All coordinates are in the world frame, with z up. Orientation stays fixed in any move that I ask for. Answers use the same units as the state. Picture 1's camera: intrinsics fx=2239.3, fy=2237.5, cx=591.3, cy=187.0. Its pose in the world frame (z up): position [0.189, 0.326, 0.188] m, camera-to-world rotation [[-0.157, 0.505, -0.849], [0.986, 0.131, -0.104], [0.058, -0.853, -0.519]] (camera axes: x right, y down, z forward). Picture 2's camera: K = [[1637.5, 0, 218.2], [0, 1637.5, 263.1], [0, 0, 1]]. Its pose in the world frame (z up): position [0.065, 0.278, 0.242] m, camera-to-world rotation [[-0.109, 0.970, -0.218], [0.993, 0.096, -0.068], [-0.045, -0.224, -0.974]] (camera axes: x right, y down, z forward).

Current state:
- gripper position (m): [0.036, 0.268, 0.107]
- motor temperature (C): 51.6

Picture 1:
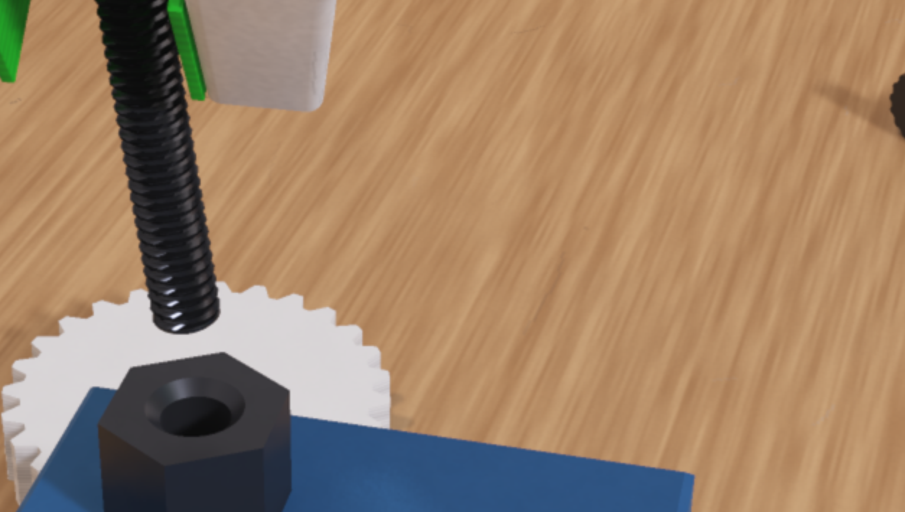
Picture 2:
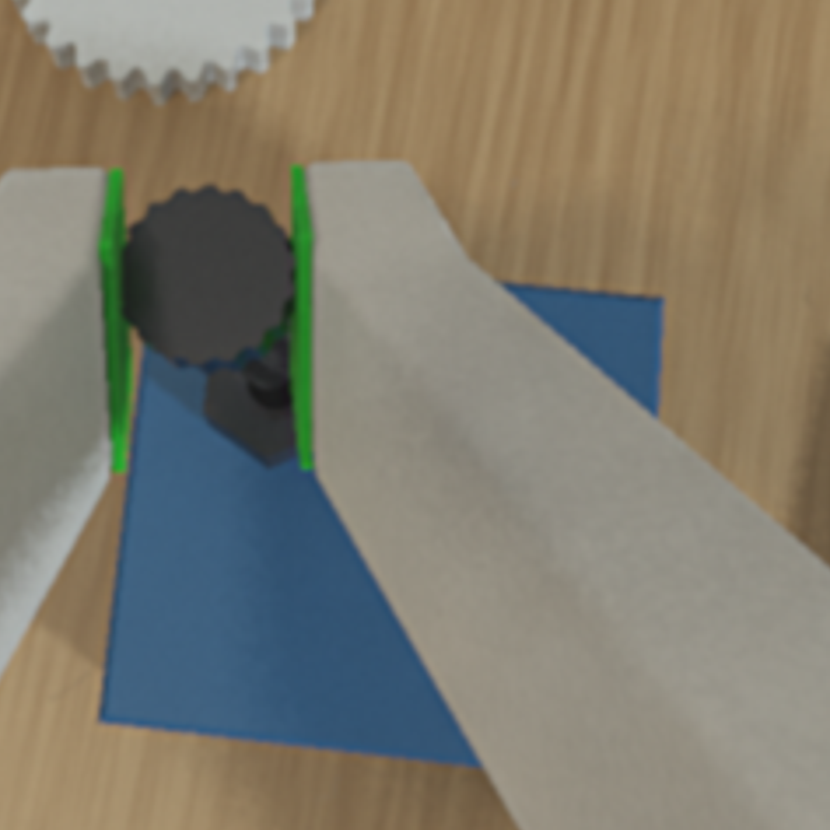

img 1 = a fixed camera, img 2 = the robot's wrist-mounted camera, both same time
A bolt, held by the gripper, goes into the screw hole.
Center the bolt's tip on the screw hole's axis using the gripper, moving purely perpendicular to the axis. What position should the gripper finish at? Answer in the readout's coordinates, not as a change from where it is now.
[0.036, 0.269, 0.107]

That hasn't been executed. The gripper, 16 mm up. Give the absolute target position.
[0.036, 0.268, 0.123]
